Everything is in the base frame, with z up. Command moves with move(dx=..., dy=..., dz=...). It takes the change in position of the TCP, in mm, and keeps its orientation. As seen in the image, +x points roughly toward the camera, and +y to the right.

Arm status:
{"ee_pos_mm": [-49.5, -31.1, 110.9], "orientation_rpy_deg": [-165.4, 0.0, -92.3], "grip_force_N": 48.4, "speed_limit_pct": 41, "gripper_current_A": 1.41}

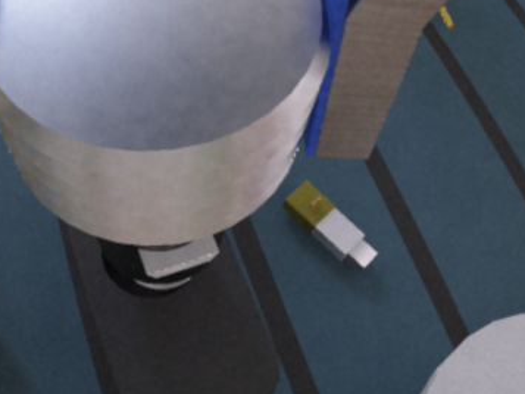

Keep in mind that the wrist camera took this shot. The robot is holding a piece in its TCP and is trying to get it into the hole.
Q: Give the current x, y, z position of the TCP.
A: [-49.5, -31.1, 110.9]
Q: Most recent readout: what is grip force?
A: 48.4 N
